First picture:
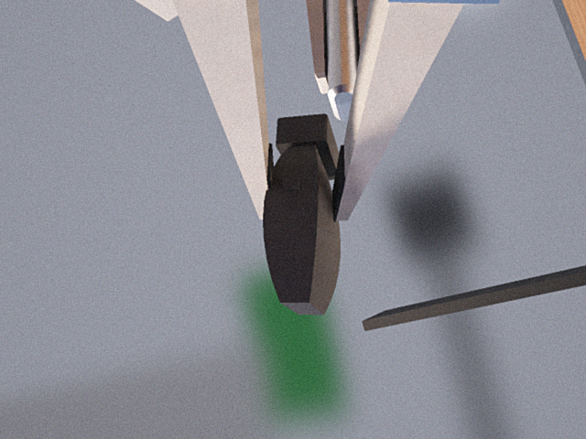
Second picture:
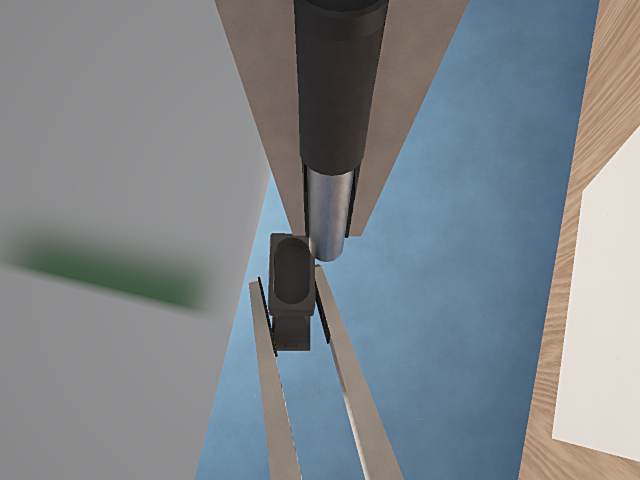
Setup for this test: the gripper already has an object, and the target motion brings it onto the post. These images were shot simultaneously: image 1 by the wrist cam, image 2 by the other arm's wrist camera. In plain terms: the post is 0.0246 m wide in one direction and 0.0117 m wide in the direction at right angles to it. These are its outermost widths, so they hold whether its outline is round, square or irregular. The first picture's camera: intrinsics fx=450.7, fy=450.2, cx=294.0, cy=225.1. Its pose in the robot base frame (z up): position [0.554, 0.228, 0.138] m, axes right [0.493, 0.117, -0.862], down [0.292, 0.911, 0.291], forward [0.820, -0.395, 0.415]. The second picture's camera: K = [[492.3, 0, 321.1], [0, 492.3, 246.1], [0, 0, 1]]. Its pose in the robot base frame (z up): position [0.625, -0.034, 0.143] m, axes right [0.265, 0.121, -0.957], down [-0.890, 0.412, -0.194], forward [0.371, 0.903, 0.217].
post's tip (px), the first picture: (346, 108)
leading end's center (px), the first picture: (310, 137)
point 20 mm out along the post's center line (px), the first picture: (348, 154)
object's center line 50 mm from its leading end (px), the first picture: (305, 272)
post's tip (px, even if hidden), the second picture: (326, 231)
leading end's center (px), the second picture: (292, 269)
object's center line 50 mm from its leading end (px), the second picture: (291, 306)
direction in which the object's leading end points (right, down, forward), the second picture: [0.06, -0.38, -0.92]
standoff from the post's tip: 16.3 mm
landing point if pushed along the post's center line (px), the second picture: (289, 253)
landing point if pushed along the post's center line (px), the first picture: (310, 99)
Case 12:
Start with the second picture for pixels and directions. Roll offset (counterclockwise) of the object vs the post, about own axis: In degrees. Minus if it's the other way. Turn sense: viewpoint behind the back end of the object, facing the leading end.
-1
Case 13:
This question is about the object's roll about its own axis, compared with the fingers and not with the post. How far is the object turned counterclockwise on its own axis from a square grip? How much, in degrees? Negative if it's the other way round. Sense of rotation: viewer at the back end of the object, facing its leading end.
+14
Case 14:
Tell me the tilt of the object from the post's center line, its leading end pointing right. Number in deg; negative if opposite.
+3
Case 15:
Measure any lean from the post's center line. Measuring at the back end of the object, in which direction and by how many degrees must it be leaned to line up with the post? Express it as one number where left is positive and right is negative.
-3°
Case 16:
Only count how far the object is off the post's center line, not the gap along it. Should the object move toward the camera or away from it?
away
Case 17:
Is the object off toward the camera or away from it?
toward
